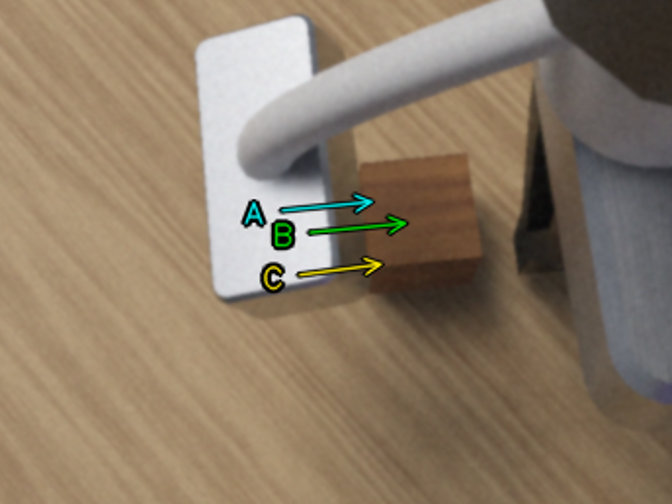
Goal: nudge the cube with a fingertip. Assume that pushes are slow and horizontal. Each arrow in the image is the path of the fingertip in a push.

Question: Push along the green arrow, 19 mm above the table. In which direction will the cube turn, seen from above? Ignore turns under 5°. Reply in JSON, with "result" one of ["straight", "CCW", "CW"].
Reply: {"result": "straight"}
